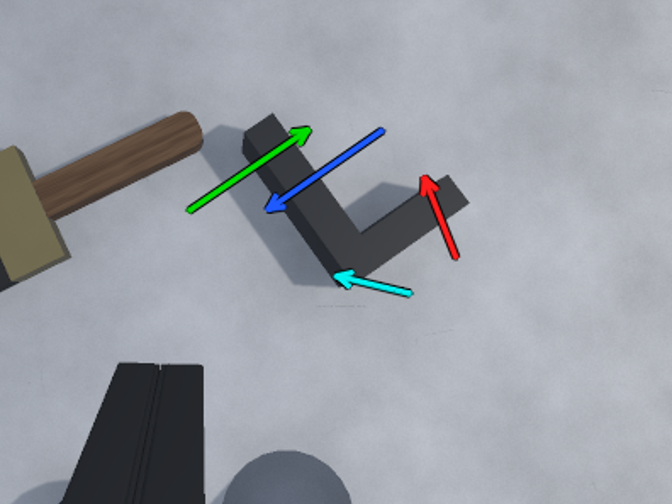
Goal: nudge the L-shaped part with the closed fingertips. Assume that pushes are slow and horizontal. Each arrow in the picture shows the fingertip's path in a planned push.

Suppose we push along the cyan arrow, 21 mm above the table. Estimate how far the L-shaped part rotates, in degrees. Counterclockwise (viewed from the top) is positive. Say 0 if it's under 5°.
-19
